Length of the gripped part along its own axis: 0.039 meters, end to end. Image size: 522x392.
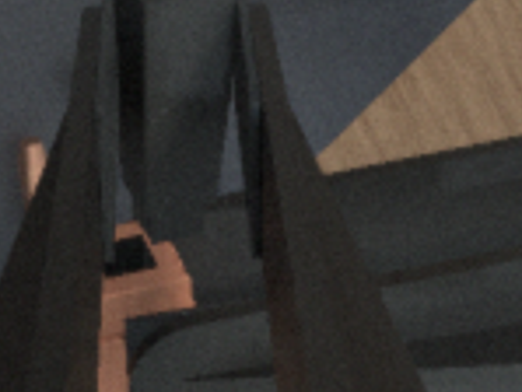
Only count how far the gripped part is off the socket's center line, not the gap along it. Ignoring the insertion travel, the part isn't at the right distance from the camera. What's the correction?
Move it farther from the camera.
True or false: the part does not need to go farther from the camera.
False
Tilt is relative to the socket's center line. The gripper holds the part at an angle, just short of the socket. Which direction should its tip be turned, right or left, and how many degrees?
Right, 3 degrees
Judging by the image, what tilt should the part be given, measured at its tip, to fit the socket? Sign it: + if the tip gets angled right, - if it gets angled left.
3°
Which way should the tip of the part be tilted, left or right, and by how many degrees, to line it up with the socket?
Right, 3 degrees
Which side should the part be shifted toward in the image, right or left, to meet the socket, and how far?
Left, 6 mm
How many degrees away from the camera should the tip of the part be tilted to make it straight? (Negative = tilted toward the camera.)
2°
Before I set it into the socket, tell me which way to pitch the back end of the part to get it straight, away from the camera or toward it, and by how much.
Toward the camera by 2°
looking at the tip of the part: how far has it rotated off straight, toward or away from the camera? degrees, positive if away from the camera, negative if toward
-2°
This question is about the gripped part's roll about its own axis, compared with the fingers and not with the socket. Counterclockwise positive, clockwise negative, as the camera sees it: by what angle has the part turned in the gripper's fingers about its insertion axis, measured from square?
22°
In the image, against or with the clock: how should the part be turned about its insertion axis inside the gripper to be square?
with the clock
